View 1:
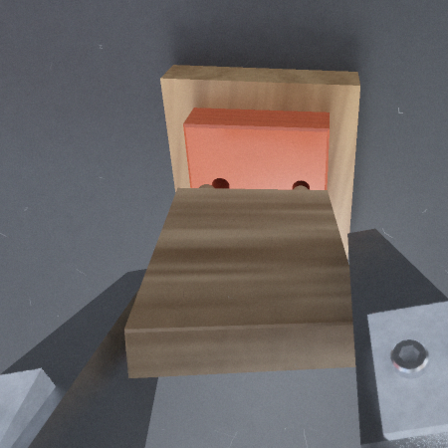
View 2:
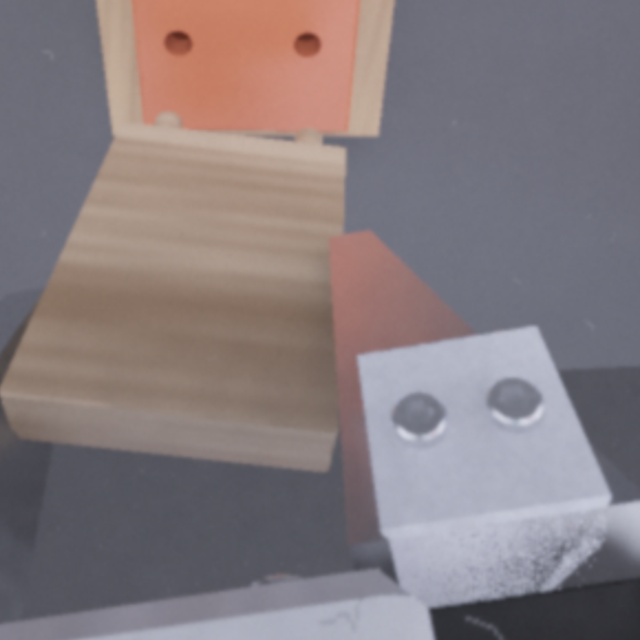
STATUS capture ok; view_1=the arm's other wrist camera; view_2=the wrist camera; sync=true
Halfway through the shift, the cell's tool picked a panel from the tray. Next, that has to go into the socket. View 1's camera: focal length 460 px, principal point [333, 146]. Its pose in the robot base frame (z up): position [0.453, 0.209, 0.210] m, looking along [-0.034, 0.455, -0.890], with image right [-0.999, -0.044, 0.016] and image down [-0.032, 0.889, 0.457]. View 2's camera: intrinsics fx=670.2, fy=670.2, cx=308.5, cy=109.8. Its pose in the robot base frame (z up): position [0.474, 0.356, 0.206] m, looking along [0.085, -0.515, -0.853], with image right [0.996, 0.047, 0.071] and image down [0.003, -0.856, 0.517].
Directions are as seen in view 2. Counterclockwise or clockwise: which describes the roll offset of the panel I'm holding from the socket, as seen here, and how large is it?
Clockwise, 3°.
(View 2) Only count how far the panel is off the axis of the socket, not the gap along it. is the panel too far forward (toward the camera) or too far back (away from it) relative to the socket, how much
too far back, 10 mm
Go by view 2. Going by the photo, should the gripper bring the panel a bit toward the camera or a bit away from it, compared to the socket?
A bit toward the camera, 10 mm.
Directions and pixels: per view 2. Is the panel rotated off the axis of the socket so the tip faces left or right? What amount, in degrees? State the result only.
7° right
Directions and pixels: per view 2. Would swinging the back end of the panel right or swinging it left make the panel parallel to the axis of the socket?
right
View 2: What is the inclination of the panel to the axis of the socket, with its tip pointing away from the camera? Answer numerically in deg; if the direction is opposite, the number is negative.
-6
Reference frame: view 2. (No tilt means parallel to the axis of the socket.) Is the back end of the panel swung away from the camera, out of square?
Yes
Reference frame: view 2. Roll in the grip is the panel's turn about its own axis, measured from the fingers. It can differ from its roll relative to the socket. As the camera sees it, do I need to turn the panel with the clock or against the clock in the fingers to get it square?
against
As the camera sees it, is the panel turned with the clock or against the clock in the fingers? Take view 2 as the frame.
with
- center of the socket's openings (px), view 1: [260, 186]
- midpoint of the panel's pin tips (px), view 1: [254, 192]
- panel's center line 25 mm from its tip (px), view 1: [252, 238]
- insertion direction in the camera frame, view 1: [-0.02, -0.46, 0.89]
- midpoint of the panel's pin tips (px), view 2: [239, 128]
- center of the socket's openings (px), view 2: [243, 44]
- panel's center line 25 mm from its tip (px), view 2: [218, 221]
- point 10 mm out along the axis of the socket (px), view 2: [242, 66]
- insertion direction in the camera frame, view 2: [-0.07, -0.52, 0.85]
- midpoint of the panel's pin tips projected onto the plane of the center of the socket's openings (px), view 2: [241, 83]
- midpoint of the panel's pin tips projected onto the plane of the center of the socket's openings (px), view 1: [261, 162]
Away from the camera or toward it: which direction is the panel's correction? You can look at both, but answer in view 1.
Away from the camera.
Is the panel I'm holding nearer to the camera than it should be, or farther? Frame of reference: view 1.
It's nearer than it should be.
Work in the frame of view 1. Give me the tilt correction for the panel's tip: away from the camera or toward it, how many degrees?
Toward the camera, 7°
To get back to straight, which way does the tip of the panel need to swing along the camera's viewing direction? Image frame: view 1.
Toward the camera
